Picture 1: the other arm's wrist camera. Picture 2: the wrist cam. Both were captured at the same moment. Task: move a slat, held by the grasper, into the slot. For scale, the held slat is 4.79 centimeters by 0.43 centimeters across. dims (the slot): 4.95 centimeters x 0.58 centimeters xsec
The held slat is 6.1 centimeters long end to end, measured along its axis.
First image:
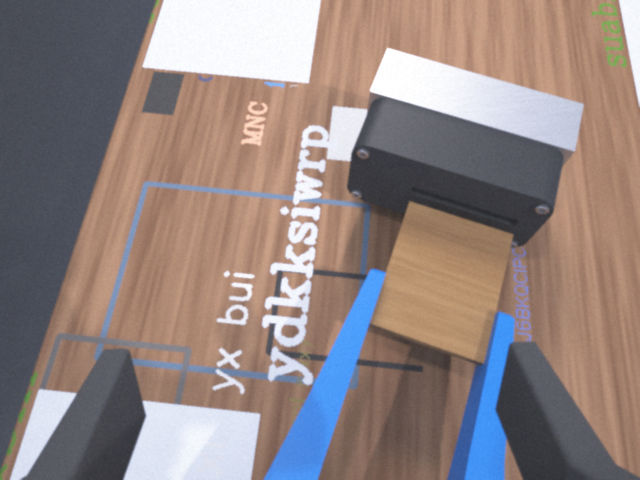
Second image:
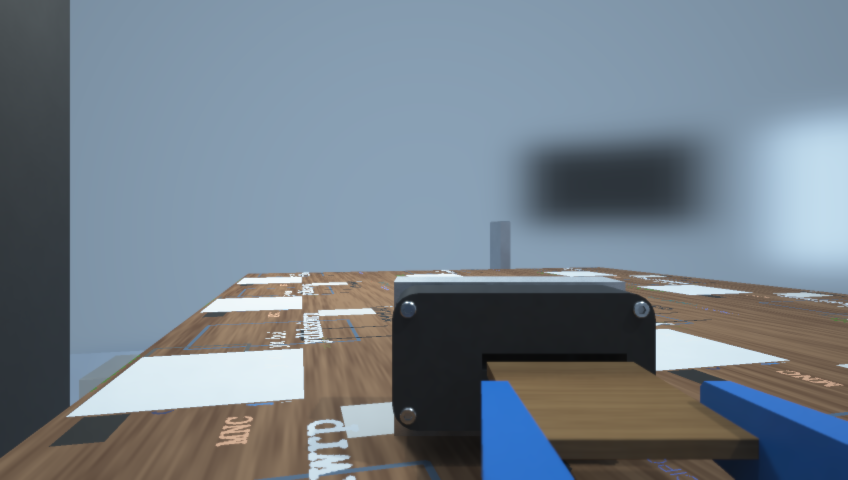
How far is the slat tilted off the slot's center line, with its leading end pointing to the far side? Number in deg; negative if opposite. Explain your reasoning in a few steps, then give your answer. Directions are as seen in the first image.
If it were straight, the slat would be seen about 60° from end-on
It's seen about 60° from end-on
Its tail end leans 60 - 60 = 0°
=> 0
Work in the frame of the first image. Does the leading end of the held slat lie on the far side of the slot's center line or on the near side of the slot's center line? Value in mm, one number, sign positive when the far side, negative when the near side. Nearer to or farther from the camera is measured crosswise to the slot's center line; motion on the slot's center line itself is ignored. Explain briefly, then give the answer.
The first image: leading end at (459,219), slot at (463,206)
The second image: leading end at (560,368), slot at (554,362)
Let g be the gap along the axis, d the offset away from the first image's camera, and s the offset to the right in the first image
s ≈ 0.0 mm
In the first image it looks 6.0 mm out along the axis: 0.85 g + 0.53 d = 6.0
In the second image it looks 0.2 mm across the axis (down is positive): 0.62 d - 0.78 s = 0.2
Solving: g = 6.9 mm, d = 0.3 mm
=> 0.3
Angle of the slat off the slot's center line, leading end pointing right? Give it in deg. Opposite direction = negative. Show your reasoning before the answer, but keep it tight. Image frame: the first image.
Leading end at (459,219)
50 mm back along its center line: (431,320)
If it were straight, that would be at (431,320)
The difference has a component of 0.1 px left
At about 2.48 px/mm, that's 0.1 / 2.48 = 0.0 mm
Its tail end leans asin(0.0 / 50) = 0° that way
=> 0
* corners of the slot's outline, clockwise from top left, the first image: (412,187), (519,220), (514,226), (410,193)
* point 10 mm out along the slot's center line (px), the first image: (458,225)
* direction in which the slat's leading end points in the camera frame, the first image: [0.34, -0.85, 0.40]
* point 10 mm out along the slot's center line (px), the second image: (562,370)
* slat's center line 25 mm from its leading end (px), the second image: (584,393)
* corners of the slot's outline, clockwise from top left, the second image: (482,353), (627,353), (627,370), (482,370)
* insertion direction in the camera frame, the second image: [0.00, 0.00, 1.00]
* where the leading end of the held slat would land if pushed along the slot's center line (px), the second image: (554,363)
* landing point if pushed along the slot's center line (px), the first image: (463,207)
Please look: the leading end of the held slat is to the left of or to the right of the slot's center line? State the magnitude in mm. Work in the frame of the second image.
0.0 mm
